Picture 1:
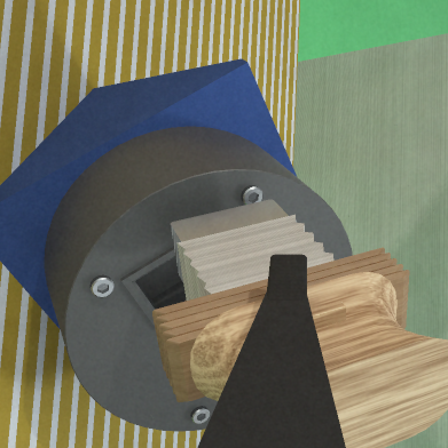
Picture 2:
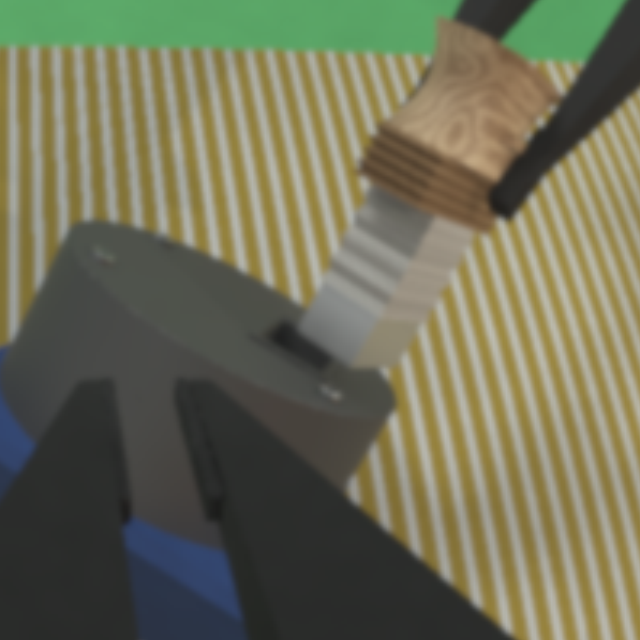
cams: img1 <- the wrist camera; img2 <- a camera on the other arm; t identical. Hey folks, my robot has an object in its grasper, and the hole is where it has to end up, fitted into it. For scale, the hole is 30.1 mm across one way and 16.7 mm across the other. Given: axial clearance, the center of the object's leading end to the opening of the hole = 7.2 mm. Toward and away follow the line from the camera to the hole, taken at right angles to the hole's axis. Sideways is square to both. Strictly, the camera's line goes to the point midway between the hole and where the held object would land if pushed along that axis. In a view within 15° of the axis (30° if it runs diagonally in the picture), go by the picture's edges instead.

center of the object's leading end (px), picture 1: (224, 234)
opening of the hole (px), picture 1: (193, 275)
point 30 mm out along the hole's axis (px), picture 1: (229, 328)
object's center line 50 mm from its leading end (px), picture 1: (296, 332)
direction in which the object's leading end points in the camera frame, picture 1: [-0.43, -0.50, 0.75]
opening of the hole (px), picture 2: (302, 342)
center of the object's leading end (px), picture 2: (347, 351)
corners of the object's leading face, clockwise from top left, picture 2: (297, 332), (346, 335), (393, 367), (349, 368)
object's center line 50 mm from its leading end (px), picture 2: (448, 166)
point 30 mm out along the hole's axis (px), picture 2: (360, 240)
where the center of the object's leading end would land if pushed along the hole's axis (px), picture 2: (332, 375)
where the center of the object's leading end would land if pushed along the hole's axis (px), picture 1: (216, 224)
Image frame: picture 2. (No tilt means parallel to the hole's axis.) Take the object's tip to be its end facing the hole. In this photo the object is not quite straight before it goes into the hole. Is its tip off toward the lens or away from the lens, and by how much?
Toward the lens, 1.7°
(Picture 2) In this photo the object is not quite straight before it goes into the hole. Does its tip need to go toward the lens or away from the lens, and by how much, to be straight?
Away from the lens, 1.7°
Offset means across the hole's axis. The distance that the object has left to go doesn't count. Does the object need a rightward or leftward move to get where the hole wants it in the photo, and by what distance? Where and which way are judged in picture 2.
Leftward, 11 mm
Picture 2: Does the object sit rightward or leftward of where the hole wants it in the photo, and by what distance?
Rightward, 11 mm
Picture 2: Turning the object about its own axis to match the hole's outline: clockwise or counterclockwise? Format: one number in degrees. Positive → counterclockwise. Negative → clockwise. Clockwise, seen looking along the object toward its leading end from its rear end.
19.4
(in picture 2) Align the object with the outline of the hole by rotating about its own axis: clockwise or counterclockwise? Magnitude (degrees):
counterclockwise, 19.4 degrees
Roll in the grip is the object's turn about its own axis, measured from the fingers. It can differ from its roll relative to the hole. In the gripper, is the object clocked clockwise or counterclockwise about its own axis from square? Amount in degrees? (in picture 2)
counterclockwise, 2.0 degrees
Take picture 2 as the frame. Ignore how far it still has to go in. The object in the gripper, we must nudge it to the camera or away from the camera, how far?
Away from the camera, 14 mm.
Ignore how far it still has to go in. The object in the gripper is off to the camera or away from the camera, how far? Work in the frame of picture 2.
To the camera, 14 mm.
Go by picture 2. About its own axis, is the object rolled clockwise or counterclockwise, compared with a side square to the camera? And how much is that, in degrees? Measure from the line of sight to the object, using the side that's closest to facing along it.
clockwise, 20.6 degrees
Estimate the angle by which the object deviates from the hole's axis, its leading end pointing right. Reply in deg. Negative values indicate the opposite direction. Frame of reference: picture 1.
1.7
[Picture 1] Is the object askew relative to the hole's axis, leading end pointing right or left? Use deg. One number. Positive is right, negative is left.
1.7
